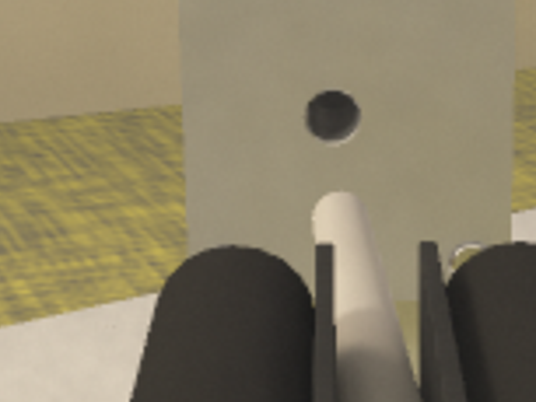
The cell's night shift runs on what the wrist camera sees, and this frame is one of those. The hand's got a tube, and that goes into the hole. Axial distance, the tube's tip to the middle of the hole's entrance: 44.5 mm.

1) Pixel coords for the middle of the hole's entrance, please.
(332, 117)
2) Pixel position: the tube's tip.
(340, 218)
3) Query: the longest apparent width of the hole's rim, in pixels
53 px
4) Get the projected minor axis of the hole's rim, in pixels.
51 px
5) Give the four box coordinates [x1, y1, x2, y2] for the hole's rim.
[306, 91, 359, 142]
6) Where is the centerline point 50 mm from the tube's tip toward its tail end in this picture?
(366, 342)
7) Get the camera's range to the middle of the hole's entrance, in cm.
23.5 cm
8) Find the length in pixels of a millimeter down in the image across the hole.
7.1
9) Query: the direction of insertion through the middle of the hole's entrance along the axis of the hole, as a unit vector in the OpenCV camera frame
[-0.02, -0.28, 0.96]
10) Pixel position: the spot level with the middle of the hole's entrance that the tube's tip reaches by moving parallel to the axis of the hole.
(337, 122)
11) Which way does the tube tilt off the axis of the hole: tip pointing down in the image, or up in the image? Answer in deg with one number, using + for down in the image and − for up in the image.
5
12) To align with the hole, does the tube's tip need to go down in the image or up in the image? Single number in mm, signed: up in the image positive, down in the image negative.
0.8
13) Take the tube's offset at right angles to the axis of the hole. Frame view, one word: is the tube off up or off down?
down
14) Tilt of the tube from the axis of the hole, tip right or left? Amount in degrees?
Left, 2°
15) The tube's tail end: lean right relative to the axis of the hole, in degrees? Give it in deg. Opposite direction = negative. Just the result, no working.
2
